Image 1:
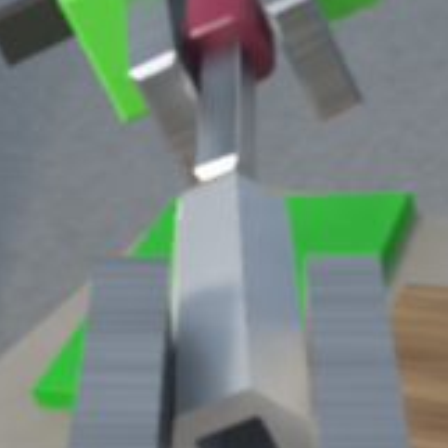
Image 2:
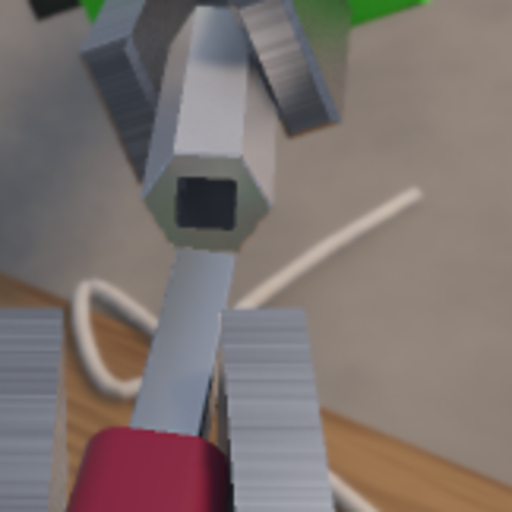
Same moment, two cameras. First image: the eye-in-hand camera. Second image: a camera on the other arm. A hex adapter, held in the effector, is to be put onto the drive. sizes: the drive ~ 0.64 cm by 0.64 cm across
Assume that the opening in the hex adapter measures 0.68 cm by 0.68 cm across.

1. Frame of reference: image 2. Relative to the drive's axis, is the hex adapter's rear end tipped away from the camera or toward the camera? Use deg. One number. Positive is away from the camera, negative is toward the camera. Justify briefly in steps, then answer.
Leading end at (206, 203)
30 mm back along its center line: (220, 76)
If it were straight, that would be at (235, 87)
The difference has a component of 7.6 px toward the camera
At about 6.84 px/mm, that's 7.6 / 6.84 = 1.1 mm
Its rear end leans asin(1.1 / 30) = 2° that way, so its leading end points away from the camera
So: -2

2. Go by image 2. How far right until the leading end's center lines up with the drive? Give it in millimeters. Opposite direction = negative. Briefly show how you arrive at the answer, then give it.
Leading end at (206, 203), drive at (207, 272)
Gap along the axis ≈ 10.9 mm
Pushed straight on, it lands at (192, 256)
Its miss has a component of 18.0 px left
Scale that way ≈ 9.55 px/mm
Offset = 18.0 / 9.55 = 1.9 mm
So: 1.9

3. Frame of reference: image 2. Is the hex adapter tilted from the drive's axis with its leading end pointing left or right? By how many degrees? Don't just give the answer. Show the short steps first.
Leading end at (206, 203)
30 mm back along its center line: (220, 76)
If it were straight, that would be at (235, 87)
The difference has a component of 17.4 px left
At about 7.63 px/mm, that's 17.4 / 7.63 = 2.3 mm
Its rear end leans asin(2.3 / 30) = 4° that way, so its leading end points right
So: right, 4 deg

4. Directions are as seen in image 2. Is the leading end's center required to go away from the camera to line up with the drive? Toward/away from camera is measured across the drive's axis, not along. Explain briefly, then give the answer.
Image 2: leading end at (206, 203), drive at (207, 272)
Image 1: leading end at (229, 224), drive at (225, 185)
Let g be the gap along the axis, d the offset away from image 2's camera, and s the offset to the right in image 2
s ≈ -1.9 mm
In image 2 it looks 7.2 mm out along the axis: 0.55 g - 0.83 d - 0.01 s = 7.2
In image 1 it looks 4.5 mm out along the axis: 0.59 g + 0.65 d + 0.48 s = 4.5
Solving: g = 10.8 mm, d = -1.5 mm
So: yes

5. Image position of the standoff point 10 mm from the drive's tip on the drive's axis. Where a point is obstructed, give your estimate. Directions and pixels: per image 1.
(224, 235)

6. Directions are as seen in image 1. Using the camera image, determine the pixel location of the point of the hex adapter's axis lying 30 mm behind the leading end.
(238, 398)

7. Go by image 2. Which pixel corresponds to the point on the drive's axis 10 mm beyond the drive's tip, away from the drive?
(218, 222)

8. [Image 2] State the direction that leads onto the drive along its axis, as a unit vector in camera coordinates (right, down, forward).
[-0.17, 0.33, -0.93]

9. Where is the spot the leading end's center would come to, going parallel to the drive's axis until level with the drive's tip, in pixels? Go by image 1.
(231, 171)
